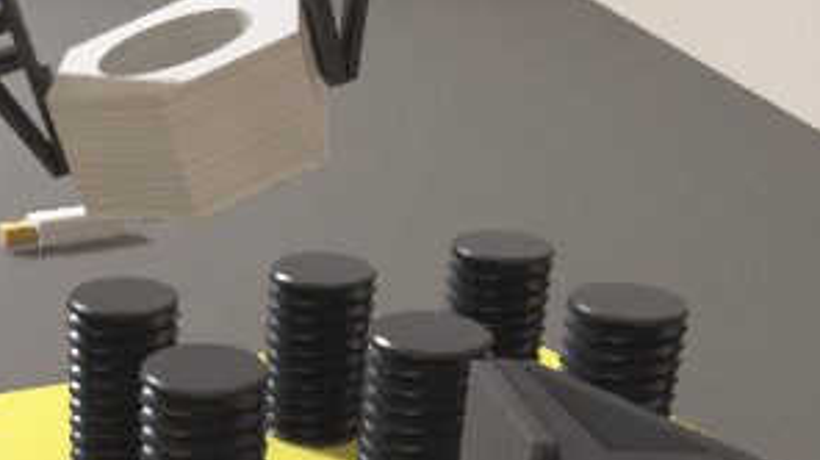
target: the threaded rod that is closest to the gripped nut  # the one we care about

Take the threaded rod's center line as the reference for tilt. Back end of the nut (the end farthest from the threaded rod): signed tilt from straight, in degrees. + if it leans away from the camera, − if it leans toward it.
-9°

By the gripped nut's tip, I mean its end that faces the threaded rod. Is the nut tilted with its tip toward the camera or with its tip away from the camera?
It's tilted 9° with its tip away from the camera.

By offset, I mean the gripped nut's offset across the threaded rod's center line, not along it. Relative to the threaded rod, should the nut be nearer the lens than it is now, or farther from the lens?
Farther

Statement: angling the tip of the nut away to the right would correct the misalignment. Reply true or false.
false

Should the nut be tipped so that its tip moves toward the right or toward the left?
Its tip should move toward the left.

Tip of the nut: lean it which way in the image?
Left
